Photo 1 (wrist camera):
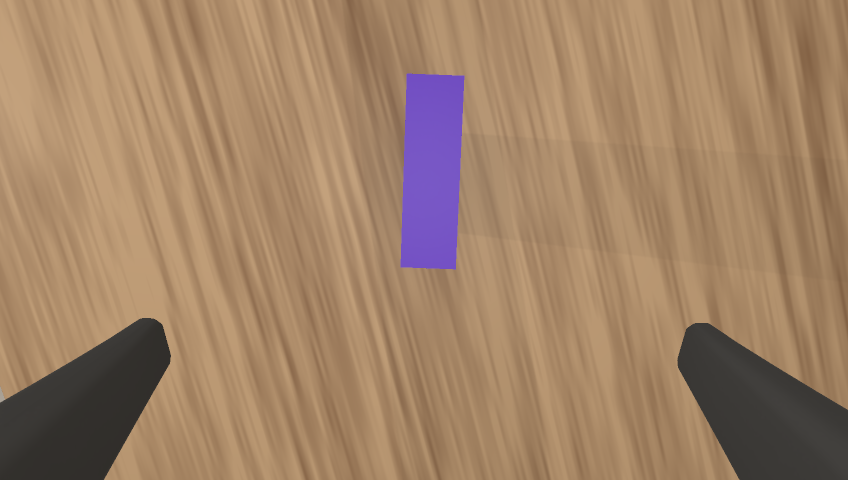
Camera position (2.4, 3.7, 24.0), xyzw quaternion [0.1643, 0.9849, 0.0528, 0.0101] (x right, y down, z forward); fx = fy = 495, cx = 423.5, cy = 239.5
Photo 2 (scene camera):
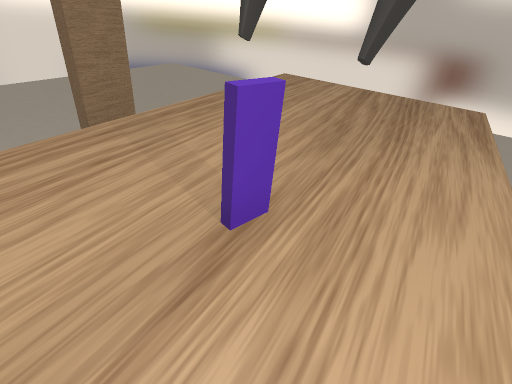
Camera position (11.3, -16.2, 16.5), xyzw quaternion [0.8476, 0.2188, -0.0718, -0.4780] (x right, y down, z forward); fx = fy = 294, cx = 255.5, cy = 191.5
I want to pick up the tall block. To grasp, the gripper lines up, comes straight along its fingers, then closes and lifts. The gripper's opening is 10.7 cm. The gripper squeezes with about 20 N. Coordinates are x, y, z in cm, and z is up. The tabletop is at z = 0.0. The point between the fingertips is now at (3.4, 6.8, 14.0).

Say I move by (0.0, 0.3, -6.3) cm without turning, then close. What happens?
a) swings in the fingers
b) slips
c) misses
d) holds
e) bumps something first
c

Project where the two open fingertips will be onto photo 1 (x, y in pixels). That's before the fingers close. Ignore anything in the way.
(269, 290) and (588, 293)

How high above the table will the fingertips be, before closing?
7.7 cm

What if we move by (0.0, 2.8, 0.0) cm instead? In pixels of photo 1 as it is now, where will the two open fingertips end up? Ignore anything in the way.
(216, 460) and (717, 465)

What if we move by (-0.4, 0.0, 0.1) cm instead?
(184, 334) and (702, 339)
